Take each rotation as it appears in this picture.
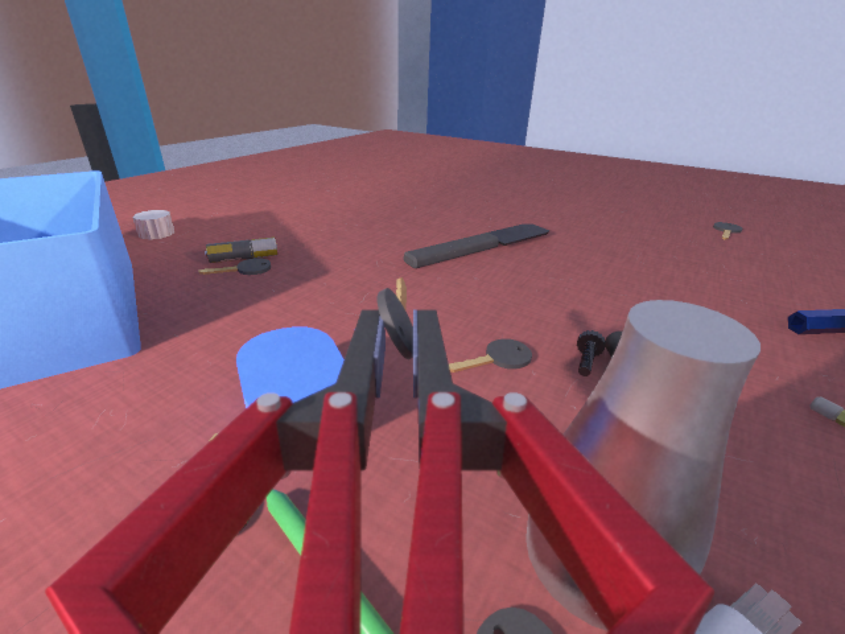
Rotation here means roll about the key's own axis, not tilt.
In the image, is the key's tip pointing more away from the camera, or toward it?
away
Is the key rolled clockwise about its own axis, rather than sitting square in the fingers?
no
